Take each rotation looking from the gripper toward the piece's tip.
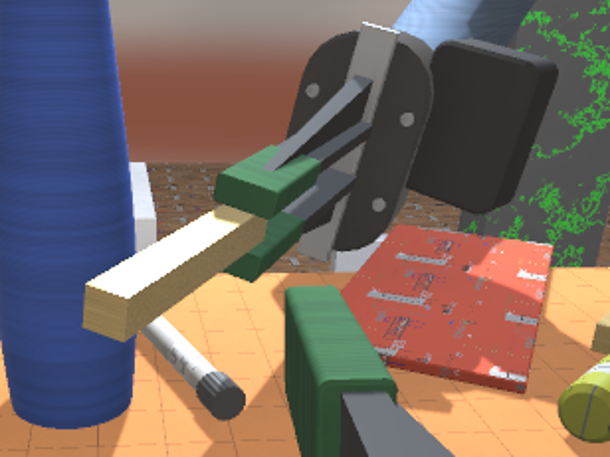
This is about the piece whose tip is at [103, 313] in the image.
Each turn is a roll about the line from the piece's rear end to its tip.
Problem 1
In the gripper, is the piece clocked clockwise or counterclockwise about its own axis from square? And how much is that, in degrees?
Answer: 5° clockwise

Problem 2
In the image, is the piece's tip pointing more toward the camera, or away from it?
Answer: toward

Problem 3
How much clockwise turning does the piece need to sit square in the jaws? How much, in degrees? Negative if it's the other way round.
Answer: -5
